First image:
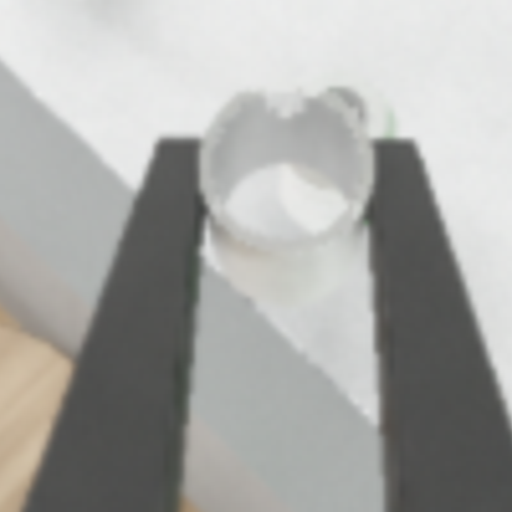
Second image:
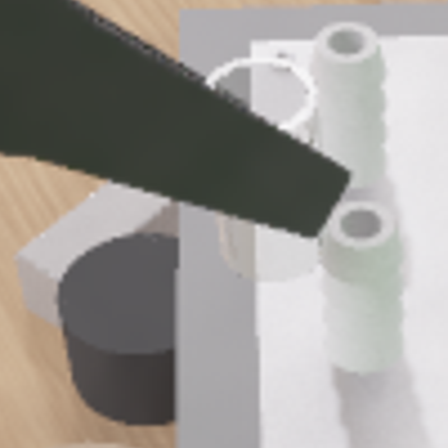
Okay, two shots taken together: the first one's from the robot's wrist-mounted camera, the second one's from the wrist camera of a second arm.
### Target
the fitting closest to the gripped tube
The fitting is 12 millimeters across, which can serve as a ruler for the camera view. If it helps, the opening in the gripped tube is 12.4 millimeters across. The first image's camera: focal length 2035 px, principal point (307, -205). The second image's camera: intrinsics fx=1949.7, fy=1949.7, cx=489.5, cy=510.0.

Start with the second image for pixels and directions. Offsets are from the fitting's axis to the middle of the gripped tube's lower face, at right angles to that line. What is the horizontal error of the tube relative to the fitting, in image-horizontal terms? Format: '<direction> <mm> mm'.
left 11.7 mm
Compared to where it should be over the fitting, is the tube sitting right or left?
left
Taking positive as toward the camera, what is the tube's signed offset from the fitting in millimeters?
+4.1 mm
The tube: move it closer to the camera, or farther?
Farther
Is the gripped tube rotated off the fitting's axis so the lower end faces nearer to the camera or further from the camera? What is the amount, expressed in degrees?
Further, 1°
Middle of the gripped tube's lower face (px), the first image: (286, 228)
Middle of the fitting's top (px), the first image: (339, 115)
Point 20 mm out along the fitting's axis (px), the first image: (345, 50)
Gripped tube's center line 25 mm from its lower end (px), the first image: (286, 168)
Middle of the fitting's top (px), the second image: (361, 224)
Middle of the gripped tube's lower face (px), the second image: (275, 244)
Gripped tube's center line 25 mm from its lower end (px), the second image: (259, 103)
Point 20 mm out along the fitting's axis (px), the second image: (358, 111)
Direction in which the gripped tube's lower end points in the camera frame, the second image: [0.00, 0.60, 0.80]
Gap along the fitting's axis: 0.8 mm
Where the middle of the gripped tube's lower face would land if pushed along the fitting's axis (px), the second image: (276, 248)
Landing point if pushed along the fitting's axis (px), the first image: (286, 230)
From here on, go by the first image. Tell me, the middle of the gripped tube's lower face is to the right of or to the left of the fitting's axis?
Left
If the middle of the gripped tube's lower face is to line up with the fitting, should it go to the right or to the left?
Right
